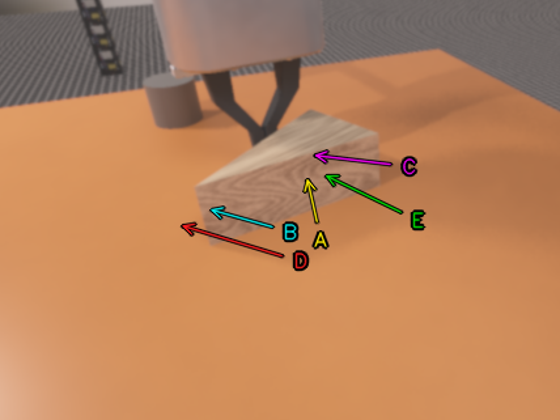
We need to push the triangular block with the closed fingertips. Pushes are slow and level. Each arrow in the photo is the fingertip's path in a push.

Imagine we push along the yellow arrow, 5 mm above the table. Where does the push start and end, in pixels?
From [317, 222] to [307, 180]

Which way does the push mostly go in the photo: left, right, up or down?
up

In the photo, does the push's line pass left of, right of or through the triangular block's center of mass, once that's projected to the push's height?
Through it

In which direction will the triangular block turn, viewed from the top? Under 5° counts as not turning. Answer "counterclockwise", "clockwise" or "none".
none
